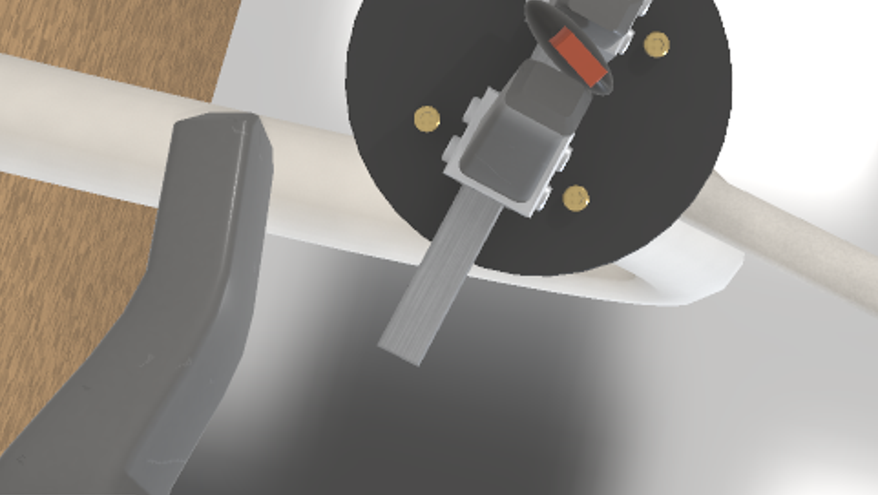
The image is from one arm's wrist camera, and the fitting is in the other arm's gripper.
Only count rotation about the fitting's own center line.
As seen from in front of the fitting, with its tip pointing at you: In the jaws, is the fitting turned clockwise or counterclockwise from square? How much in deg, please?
Clockwise, 19°
